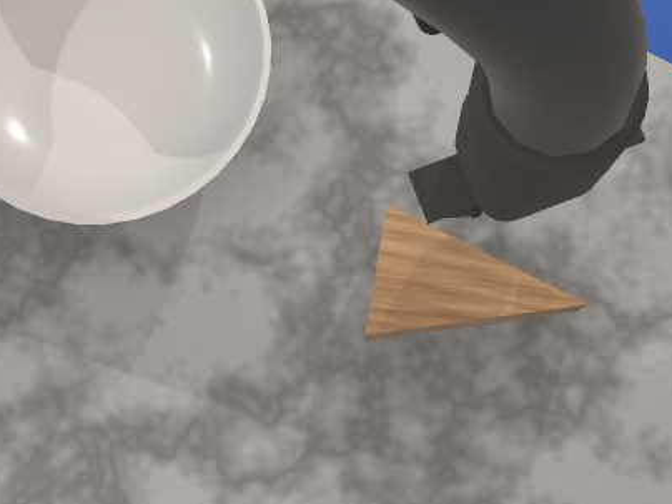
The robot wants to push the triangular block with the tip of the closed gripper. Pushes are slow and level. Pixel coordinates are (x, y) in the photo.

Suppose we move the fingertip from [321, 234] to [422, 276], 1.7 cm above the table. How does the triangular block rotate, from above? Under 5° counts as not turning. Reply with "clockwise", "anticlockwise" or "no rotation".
no rotation
